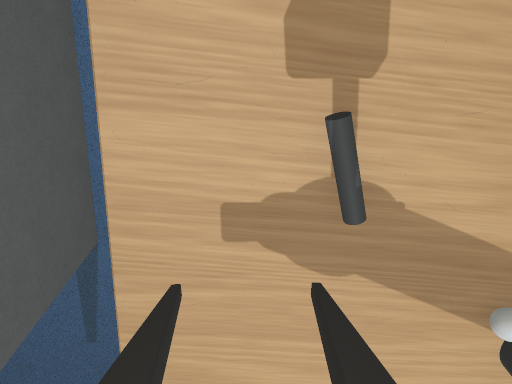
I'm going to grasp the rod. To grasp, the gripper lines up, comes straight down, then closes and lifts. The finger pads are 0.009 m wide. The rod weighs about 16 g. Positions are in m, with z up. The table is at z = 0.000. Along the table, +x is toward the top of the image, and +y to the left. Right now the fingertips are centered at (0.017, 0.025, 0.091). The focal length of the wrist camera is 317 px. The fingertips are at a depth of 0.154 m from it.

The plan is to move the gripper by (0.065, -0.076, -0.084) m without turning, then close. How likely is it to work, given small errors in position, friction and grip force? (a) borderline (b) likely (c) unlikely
a

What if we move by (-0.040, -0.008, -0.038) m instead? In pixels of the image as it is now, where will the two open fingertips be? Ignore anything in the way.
(211, 295) and (308, 294)

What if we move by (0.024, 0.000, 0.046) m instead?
(146, 333) and (343, 329)
